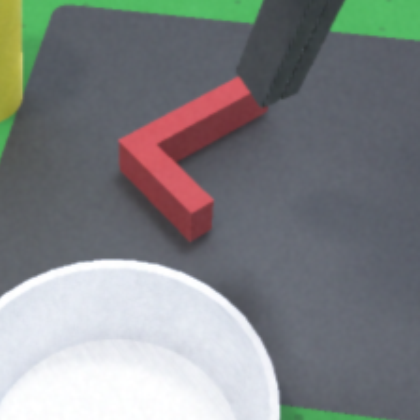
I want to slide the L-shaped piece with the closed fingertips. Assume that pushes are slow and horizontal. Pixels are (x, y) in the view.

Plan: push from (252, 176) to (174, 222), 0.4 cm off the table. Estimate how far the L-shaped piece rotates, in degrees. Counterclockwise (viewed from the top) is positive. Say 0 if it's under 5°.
-18
